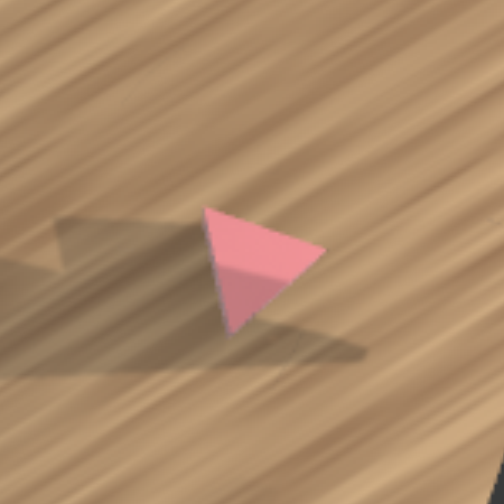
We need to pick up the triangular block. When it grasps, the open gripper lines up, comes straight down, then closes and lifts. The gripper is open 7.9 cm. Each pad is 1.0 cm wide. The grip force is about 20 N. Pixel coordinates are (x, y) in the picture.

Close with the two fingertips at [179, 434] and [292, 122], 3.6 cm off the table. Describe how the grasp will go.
The fingers miss it, and close on air.
